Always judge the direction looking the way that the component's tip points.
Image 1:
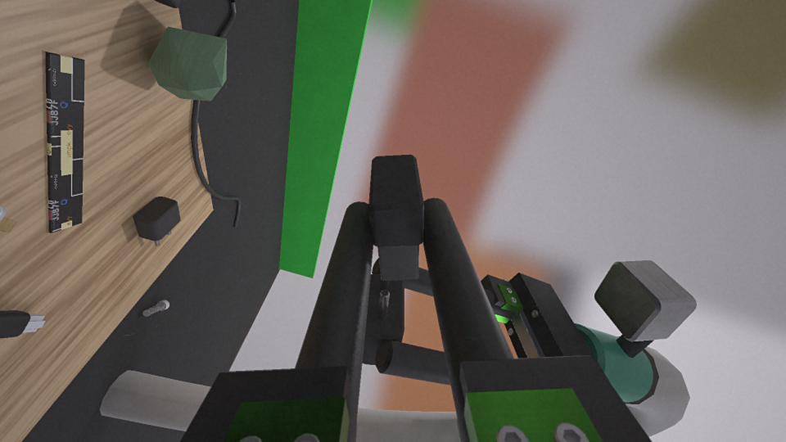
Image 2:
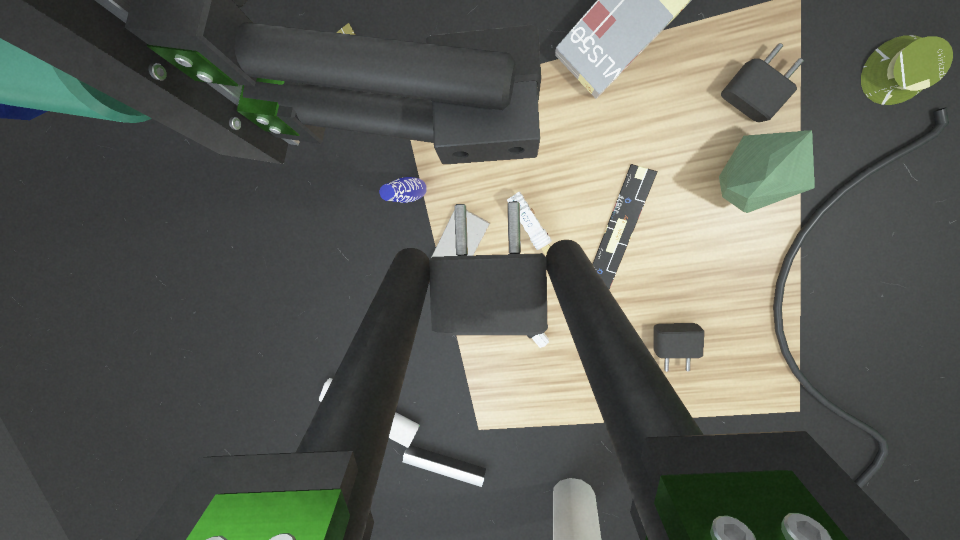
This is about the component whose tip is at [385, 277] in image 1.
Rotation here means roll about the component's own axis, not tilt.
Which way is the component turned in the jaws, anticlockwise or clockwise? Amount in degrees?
6° anticlockwise
